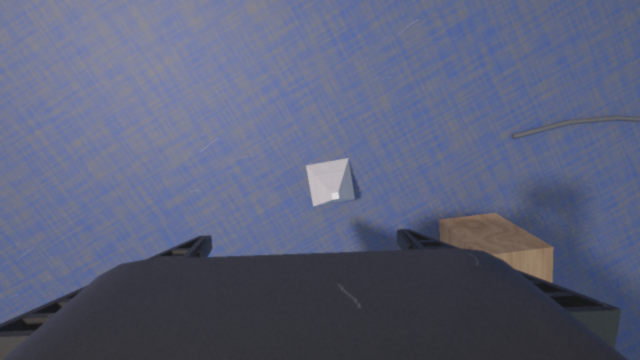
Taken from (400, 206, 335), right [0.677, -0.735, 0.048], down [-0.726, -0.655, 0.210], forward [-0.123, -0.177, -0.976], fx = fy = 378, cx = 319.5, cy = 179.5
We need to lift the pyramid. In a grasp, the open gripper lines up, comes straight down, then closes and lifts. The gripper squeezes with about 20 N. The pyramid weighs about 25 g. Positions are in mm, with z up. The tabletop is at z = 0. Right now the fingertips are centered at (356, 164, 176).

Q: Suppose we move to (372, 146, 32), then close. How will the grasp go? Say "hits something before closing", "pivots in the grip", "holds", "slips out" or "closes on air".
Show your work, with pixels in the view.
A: Open fingertips: (282, 175) and (381, 173)
Their height above the table: 32 mm
Way in: clear.
Between the pads: nothing. They close 1 mm to the side of it.
Answer: closes on air
